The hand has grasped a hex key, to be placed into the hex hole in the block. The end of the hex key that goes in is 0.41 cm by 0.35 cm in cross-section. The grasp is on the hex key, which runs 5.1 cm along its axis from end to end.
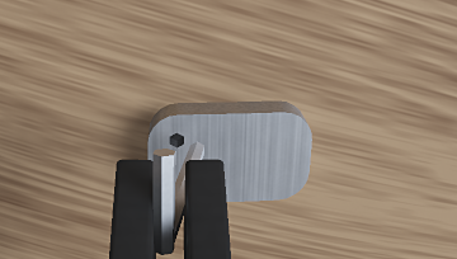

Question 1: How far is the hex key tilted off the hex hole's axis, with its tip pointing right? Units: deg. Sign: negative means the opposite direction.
+9

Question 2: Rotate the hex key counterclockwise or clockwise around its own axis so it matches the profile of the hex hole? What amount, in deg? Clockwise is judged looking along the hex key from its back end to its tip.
counterclockwise, 1°

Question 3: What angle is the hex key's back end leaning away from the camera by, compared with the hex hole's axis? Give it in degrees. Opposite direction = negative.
-6

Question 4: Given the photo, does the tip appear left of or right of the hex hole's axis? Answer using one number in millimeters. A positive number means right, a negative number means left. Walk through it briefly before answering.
Tip at (197, 148), hex hole at (176, 140)
Gap along the axis ≈ 6.6 mm
Pushed straight in, it lands at (196, 138)
Its miss has a component of 19.7 px right
Scale that way ≈ 3.78 px/mm
Offset = 19.7 / 3.78 = 5.2 mm
=> +5.2
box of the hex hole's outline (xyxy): [169, 133, 184, 147]
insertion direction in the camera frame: [0.00, -0.19, 0.98]
